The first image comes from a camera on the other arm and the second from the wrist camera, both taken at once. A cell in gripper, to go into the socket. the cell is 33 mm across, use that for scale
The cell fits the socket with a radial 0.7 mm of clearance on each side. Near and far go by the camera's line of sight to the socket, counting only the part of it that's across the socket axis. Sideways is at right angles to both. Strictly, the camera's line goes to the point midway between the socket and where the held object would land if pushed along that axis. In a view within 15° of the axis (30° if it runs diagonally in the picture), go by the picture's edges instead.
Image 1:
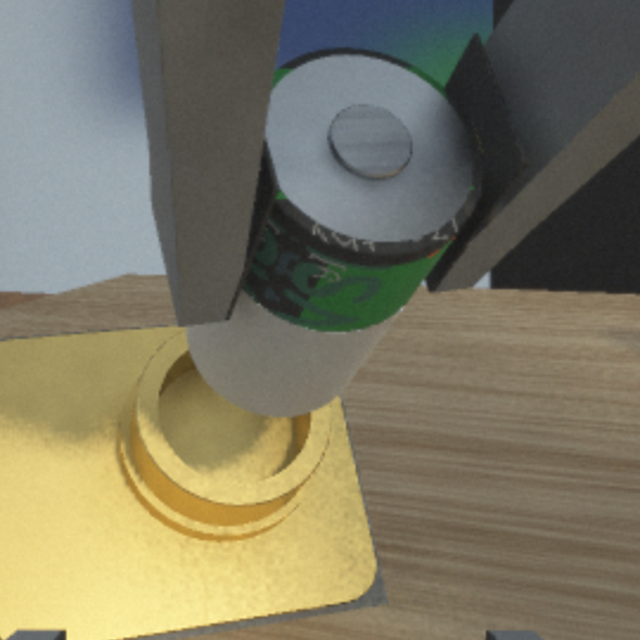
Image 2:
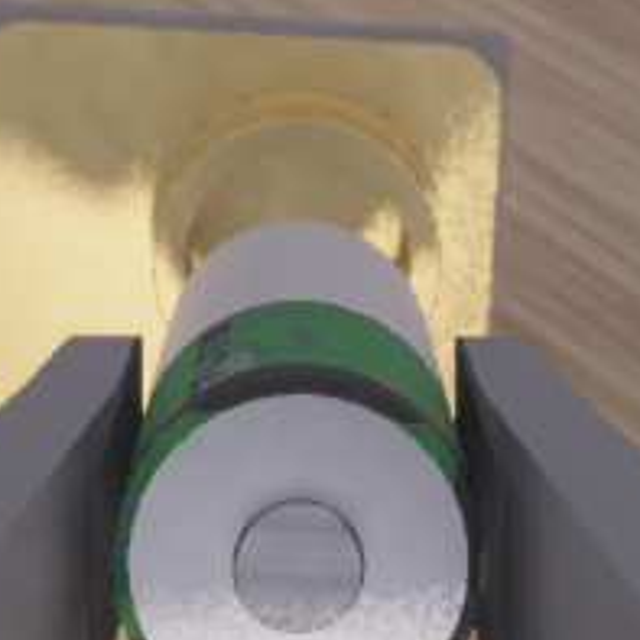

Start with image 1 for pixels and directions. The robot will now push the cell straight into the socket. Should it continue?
Yes. It's lined up and straight, so push it straight in.
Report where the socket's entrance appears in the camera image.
[235, 408]
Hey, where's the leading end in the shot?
[274, 333]
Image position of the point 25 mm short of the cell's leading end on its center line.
[305, 270]
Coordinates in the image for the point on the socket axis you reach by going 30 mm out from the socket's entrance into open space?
[262, 354]
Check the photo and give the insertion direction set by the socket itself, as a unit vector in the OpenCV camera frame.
[-0.21, 0.42, 0.88]
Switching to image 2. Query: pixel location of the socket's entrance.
[297, 263]
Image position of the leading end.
[297, 349]
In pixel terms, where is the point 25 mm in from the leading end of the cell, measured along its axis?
[297, 419]
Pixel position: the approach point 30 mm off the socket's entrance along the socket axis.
[297, 319]
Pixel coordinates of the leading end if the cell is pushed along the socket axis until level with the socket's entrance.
[297, 267]
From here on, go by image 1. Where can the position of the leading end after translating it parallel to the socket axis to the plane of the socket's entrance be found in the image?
[236, 411]
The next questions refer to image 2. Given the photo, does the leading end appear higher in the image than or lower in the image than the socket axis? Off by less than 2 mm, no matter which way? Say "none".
none
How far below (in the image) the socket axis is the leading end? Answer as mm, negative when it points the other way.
+1
